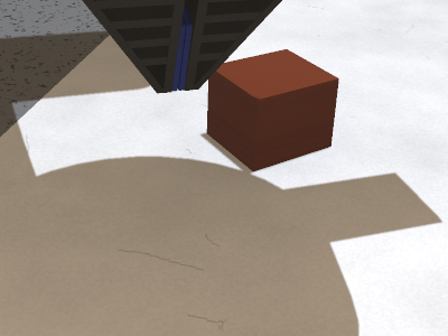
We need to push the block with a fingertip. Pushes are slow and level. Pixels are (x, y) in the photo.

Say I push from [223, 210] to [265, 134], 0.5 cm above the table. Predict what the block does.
It slides along with almost no turn.
